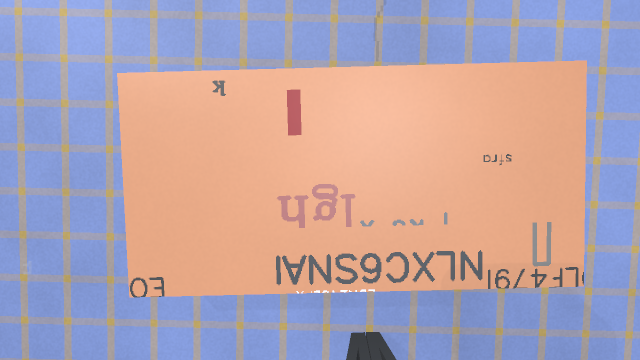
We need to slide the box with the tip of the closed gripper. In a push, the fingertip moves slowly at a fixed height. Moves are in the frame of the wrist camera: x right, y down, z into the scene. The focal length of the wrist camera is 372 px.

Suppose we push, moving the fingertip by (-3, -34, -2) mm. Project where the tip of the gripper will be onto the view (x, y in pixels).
(355, 215)

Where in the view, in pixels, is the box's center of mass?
(349, 178)

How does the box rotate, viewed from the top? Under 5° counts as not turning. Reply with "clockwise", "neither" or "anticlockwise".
neither
